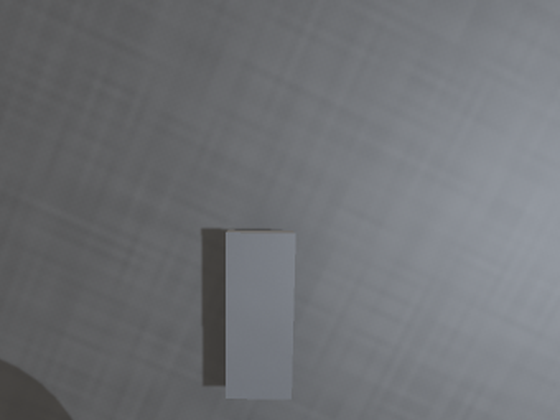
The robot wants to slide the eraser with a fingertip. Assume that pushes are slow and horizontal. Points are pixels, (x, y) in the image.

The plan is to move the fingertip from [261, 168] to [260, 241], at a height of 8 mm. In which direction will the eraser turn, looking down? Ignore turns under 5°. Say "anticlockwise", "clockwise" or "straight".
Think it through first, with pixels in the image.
In the image, it goes mostly down.
The center of mass is at [259, 314].
The push's line passes through the center of mass.
Pushing down, through the center of mass, slides it with almost no turn.
Answer: straight
